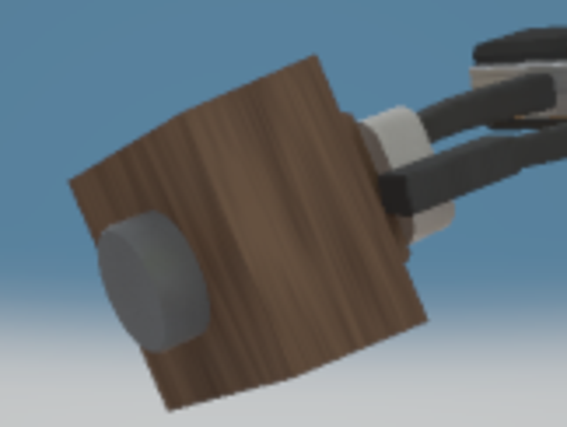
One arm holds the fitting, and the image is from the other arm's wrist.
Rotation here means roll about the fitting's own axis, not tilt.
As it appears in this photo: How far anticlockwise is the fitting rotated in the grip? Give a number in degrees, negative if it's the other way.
17
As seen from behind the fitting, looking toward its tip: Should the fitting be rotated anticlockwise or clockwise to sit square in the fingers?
anticlockwise
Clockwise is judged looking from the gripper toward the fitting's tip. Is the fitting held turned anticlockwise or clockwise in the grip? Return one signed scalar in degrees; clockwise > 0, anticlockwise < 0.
17
